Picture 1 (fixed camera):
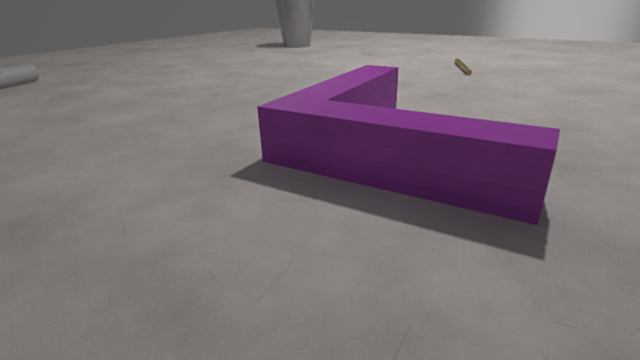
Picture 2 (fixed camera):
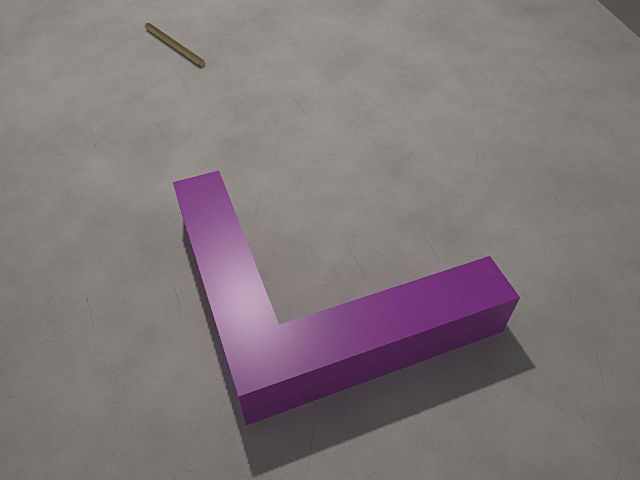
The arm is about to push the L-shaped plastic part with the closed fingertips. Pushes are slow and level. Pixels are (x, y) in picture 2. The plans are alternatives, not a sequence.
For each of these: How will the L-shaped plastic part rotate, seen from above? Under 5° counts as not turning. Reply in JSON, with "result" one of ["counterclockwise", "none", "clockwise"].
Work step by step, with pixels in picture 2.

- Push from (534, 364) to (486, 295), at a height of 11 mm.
Center of mass: (303, 303)
Looking along the push, its line passes 97 mm right of the center of mass.
Pushing on the right turns it counterclockwise.
Answer: {"result": "counterclockwise"}

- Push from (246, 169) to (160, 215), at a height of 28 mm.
Center of mass: (303, 303)
Looking along the push, its line passes 95 mm right of the center of mass.
Pushing on the right turns it counterclockwise.
Answer: {"result": "counterclockwise"}
